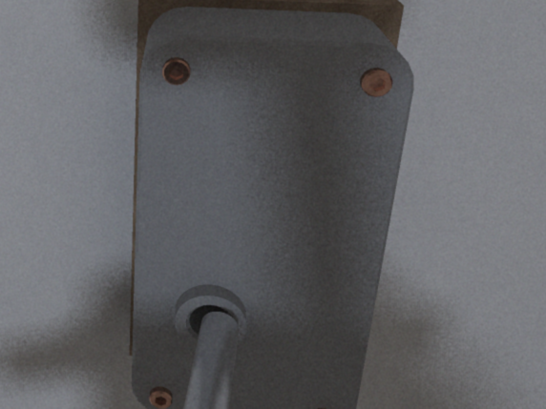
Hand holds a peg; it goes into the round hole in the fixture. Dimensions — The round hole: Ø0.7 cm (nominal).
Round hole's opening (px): x=210, y=324
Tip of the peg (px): x=219, y=326
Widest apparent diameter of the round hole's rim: 43 px
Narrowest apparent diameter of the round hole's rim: 33 px
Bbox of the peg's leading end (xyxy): [201, 311, 238, 342]
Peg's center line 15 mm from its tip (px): x=207, y=401
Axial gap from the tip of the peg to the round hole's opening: 1.6 mm
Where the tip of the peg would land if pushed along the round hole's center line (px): x=219, y=319
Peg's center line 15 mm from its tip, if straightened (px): x=223, y=404
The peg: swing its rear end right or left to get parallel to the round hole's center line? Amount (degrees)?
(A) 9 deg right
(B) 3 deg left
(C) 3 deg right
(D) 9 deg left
A
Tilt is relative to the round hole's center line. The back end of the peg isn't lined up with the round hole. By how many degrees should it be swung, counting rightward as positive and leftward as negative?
+9°
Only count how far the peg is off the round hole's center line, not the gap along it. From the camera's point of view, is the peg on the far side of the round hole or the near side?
The near side
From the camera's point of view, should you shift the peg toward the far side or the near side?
The far side
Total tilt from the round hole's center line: 9 deg
